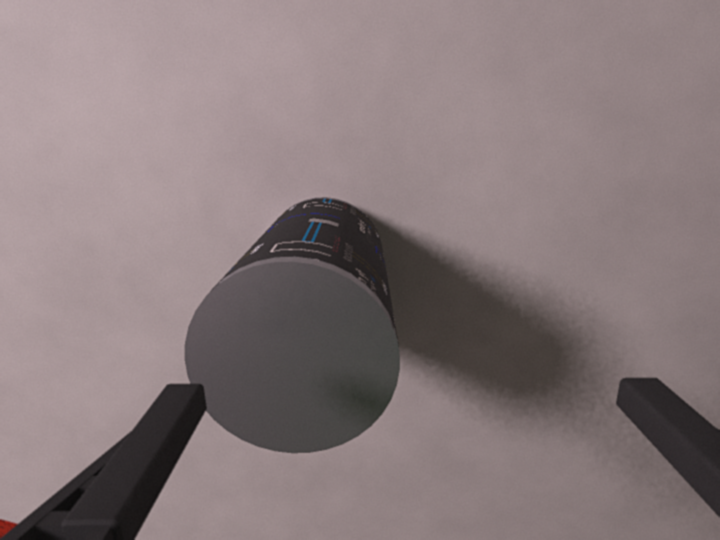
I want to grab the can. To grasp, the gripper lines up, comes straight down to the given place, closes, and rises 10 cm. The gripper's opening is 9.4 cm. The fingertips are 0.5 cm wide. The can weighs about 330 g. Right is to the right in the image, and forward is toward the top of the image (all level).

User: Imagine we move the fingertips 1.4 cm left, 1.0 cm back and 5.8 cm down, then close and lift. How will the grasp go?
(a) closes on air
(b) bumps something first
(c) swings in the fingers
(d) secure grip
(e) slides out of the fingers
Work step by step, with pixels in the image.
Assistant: Open fingertips: (224, 327) and (485, 324)
Their height above the table: 9.6 cm
Way in: a finger hits the can at (198, 372).
Answer: b

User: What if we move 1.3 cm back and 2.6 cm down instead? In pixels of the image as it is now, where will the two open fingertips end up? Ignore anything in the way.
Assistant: (240, 383) and (559, 379)
